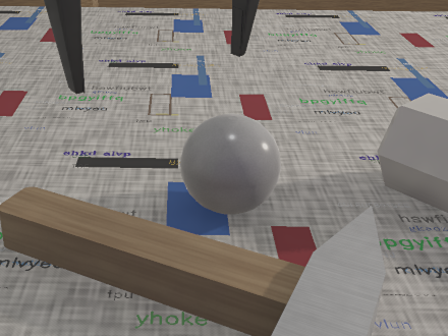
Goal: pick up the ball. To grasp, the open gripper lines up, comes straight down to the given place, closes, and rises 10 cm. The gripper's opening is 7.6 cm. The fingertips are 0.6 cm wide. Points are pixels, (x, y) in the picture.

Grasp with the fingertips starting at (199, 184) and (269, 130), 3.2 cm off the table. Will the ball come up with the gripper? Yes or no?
Yes
